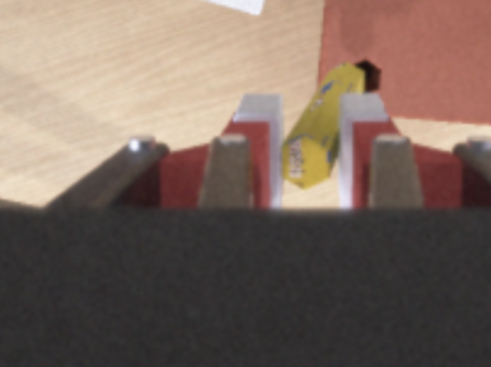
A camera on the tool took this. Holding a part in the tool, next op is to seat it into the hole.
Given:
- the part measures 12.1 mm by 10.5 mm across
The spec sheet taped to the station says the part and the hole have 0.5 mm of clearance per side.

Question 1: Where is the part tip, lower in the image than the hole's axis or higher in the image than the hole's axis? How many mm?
higher, 3 mm
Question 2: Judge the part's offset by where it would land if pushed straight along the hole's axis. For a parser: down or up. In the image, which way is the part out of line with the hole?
up
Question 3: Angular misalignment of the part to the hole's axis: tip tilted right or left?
right
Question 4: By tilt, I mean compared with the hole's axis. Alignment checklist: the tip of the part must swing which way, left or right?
left
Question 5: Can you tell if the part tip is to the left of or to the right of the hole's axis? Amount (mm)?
left, 8 mm
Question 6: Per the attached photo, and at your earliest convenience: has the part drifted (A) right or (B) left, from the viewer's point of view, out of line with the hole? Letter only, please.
B
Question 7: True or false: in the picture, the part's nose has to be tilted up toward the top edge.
False
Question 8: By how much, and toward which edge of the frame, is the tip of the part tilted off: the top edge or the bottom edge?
4.8° toward the top edge
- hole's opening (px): [364, 77]
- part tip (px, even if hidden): [346, 80]
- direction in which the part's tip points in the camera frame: [0.15, -0.27, 0.95]
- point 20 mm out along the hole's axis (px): [368, 85]
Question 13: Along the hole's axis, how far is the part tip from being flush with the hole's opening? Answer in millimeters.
Hard to tell when looking along the axis: about 11 to 39 mm. A side view would help.
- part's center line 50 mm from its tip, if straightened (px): [357, 104]
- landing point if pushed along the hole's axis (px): [342, 70]
